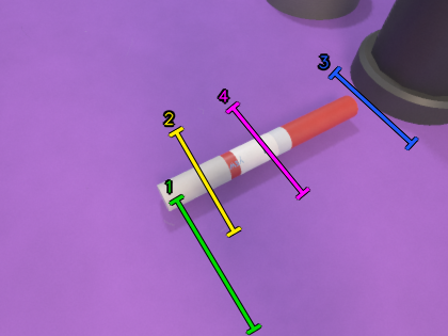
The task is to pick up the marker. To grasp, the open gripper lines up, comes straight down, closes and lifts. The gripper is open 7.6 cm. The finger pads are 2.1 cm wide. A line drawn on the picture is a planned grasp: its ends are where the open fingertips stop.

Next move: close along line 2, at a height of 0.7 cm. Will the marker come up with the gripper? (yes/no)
yes
